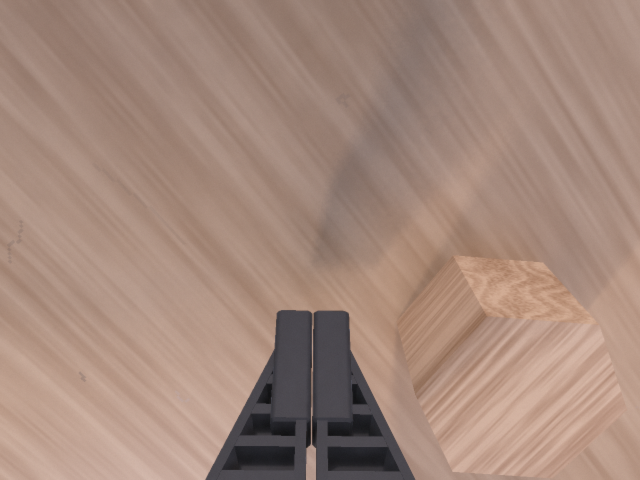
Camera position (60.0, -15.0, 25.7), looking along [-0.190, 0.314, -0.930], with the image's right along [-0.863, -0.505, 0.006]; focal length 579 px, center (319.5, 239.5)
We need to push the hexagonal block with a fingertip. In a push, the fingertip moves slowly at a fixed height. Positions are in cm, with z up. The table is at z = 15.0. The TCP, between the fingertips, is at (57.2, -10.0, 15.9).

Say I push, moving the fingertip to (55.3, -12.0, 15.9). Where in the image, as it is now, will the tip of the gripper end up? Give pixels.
(453, 291)

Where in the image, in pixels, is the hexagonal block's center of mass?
(500, 361)

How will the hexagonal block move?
It slides, and turns clockwise by about 25° (seen from above).
